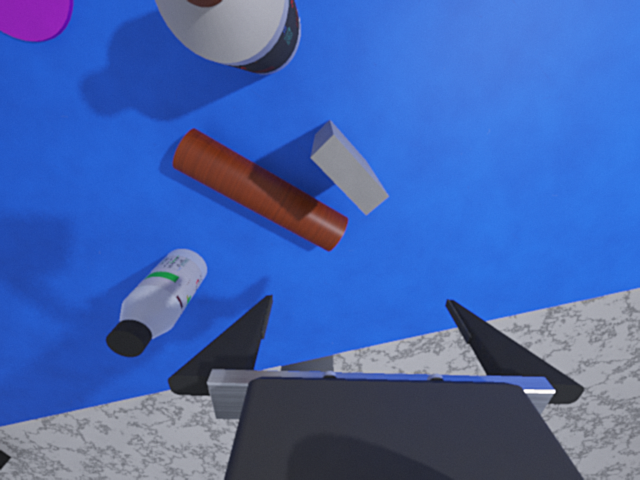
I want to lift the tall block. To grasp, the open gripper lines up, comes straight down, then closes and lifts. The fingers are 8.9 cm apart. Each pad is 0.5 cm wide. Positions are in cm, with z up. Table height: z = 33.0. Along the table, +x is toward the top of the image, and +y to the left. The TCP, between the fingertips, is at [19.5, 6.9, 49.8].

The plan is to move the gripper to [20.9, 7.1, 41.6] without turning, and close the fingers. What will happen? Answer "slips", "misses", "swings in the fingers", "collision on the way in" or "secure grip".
misses

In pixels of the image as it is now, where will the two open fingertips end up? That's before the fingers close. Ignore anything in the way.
[286, 213] and [405, 216]

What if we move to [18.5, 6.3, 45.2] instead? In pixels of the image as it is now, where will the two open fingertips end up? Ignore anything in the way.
[295, 266] and [427, 270]

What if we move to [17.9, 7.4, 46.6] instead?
[276, 286] and [414, 290]

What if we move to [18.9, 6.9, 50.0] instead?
[273, 310] and [444, 314]

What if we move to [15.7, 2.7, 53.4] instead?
[358, 413] and [550, 417]
